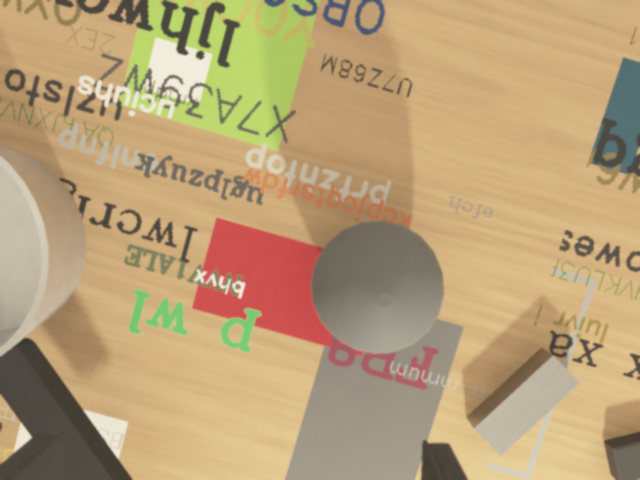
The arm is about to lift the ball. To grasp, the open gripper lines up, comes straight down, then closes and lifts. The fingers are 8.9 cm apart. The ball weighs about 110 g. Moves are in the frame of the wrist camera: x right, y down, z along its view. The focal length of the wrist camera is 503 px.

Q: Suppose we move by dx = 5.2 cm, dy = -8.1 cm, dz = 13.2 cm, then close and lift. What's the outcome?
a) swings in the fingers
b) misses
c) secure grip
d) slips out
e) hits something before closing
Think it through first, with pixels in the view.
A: Open fingertips: [297, 189] and [470, 193]
Their height above the table: 4.5 cm
Way in: clear.
Between the pads: nothing. They close 1.0 cm to the side of it.
Answer: b

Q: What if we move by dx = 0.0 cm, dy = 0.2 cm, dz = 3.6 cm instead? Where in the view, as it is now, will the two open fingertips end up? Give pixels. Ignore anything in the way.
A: [121, 416] and [398, 422]

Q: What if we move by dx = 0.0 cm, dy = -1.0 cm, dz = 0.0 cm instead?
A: [65, 418] and [420, 426]

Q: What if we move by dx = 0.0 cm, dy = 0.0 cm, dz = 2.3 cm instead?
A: [104, 425] and [405, 432]

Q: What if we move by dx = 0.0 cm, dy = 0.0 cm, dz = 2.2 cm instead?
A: [103, 426] and [405, 433]

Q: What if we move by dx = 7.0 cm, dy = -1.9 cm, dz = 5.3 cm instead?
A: [336, 340] and [586, 346]

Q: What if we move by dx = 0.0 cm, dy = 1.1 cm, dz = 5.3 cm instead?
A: [140, 424] and [391, 429]
